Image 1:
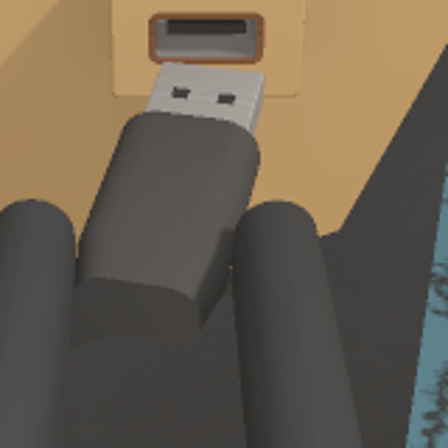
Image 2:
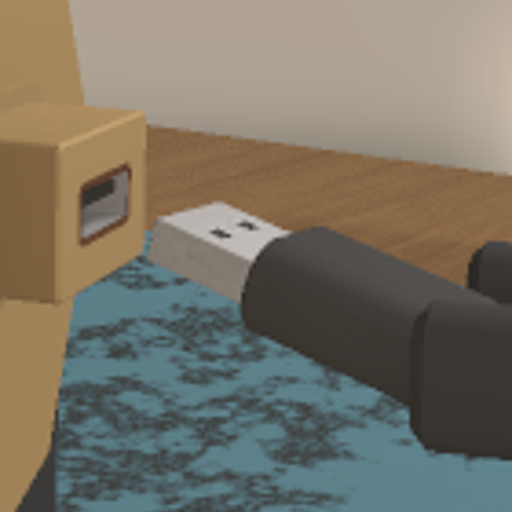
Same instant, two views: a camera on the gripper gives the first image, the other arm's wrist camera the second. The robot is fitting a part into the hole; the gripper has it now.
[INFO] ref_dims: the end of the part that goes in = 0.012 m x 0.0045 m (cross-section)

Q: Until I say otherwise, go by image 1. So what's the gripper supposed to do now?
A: Tilt the part's back end 15° to the right and 12° toward the viewer, pivoting on its leading end. Move the part 2.1 mm toward the viewer. Then push it straight in.
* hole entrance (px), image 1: (206, 38)
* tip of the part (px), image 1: (213, 81)
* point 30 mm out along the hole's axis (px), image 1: (216, 150)
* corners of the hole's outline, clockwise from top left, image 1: (155, 19), (258, 19), (256, 57), (155, 57)
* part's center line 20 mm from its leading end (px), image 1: (175, 194)
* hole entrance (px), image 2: (105, 203)
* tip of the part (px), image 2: (182, 229)
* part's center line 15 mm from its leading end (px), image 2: (307, 286)
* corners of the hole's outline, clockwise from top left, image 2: (82, 192), (127, 169), (126, 214), (81, 239)
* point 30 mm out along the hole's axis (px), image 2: (394, 232)
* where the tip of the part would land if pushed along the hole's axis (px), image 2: (107, 221)
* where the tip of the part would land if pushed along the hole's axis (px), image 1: (210, 54)
